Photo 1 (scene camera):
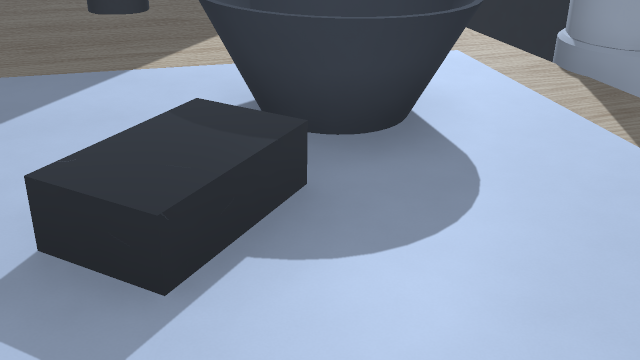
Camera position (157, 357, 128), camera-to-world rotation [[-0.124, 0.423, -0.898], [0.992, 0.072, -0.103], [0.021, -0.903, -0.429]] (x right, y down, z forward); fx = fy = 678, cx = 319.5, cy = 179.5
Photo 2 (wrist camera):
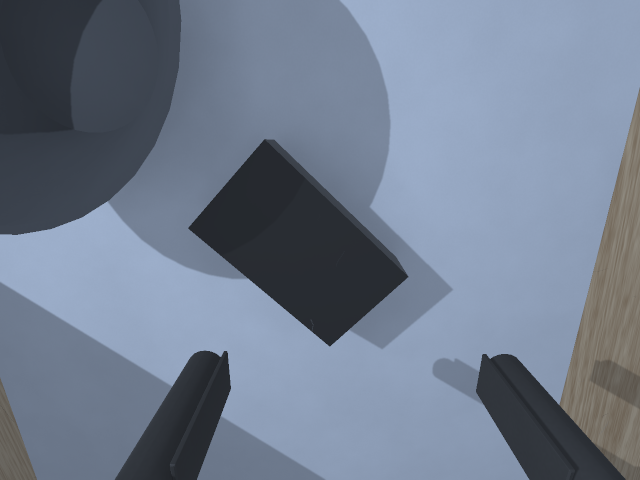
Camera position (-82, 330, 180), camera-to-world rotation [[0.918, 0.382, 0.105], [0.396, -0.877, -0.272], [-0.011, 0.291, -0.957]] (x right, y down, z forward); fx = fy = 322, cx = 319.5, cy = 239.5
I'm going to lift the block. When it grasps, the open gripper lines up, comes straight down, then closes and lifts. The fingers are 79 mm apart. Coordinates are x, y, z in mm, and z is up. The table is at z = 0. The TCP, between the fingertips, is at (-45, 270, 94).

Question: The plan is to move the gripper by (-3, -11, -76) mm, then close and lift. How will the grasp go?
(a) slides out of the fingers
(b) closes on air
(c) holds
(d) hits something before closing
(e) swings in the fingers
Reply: a

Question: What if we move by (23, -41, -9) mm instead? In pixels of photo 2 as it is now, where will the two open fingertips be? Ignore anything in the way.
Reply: (259, 457) and (464, 460)

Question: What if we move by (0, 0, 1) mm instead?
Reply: (228, 372) and (480, 375)

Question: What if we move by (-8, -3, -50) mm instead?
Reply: (241, 296) and (411, 297)

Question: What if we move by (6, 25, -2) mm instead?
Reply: (274, 309) and (533, 312)
